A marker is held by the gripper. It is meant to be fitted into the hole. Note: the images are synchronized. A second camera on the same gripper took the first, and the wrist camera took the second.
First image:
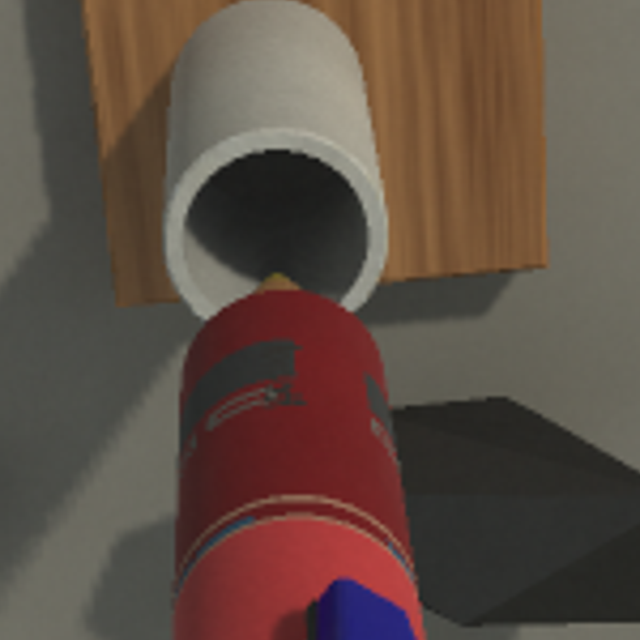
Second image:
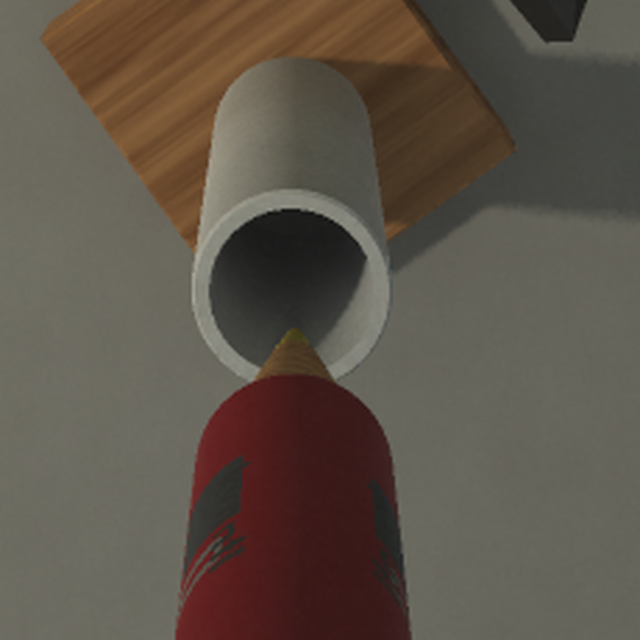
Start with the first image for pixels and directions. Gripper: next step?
It's lined up and straight, so slide it straight in.

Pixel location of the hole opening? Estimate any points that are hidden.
(275, 240)

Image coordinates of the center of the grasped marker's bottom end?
(276, 282)

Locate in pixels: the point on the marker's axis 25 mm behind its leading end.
(282, 384)

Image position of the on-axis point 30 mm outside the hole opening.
(281, 356)

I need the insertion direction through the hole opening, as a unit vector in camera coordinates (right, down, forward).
[0.03, -0.51, 0.86]

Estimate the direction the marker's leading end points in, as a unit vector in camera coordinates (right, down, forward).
[0.03, -0.51, 0.86]

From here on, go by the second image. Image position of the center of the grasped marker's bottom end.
(294, 336)

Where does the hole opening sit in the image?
(291, 291)

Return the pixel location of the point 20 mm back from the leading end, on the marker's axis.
(294, 440)

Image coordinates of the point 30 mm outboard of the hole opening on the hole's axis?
(291, 436)

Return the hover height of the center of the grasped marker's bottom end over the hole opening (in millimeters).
11

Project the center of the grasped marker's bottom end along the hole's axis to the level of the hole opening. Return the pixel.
(294, 290)

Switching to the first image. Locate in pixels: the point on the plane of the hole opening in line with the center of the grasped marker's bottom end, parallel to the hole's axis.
(274, 243)
